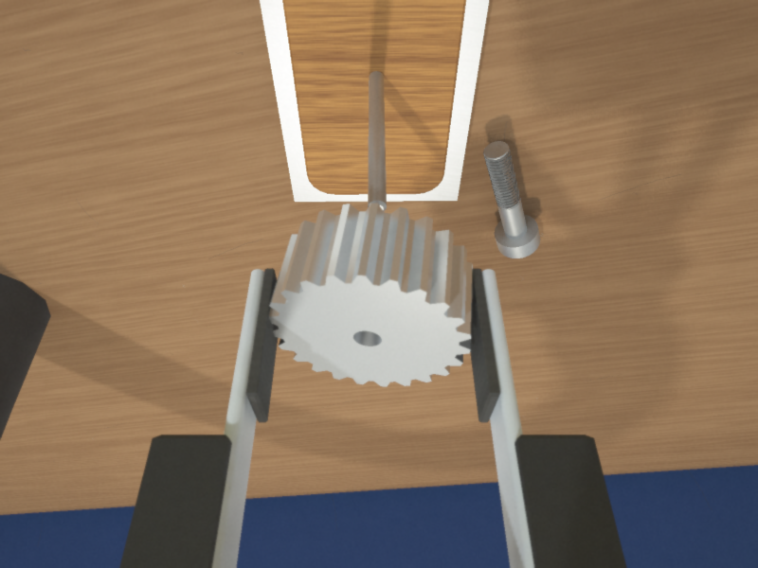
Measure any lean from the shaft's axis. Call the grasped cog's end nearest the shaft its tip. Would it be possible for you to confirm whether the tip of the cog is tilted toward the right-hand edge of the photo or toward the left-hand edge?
It is tilted toward the right-hand edge.

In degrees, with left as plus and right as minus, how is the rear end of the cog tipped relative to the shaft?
+7.4°

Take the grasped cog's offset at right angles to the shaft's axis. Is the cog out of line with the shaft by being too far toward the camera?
Yes
